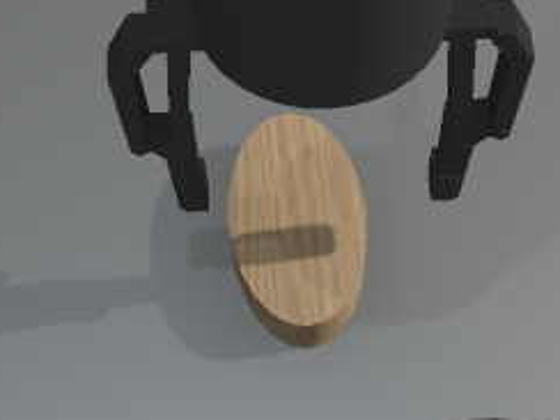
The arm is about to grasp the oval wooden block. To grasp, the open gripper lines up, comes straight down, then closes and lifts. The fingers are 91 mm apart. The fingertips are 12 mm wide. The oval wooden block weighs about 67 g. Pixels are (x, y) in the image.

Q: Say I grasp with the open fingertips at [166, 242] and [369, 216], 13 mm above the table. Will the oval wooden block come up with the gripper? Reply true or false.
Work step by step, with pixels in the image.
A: Way in: clear.
The fingers overlap it by 9 mm from their tips.
Width at the pads: 59 mm
Once gripped, the pads press on it head-on.
Weight: about 67 g
Center of mass: [297, 227], 0 mm horizontally from the middle of where it's gripped
The pads can hold that.
Answer: true
